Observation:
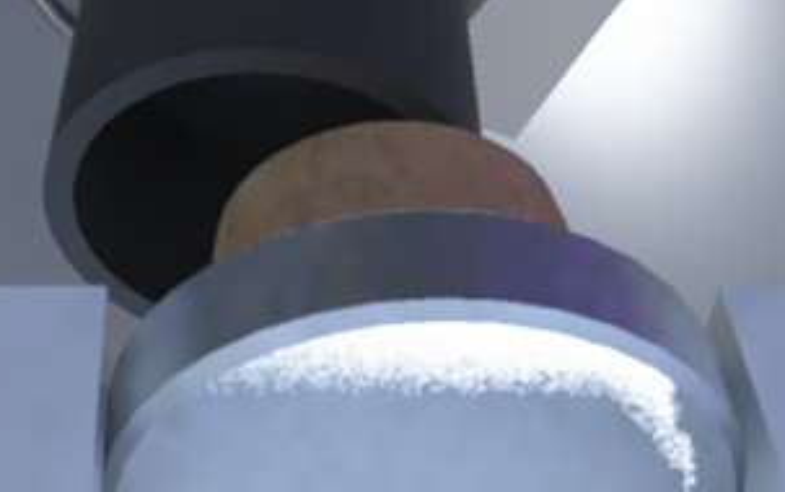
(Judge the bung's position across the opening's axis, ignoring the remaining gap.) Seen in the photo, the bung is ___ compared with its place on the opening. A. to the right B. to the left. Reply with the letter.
A
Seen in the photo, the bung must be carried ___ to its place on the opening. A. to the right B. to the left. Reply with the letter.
B
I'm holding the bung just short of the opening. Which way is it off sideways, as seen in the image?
Right.
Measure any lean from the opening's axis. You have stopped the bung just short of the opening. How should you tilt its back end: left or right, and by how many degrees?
Left, 4°
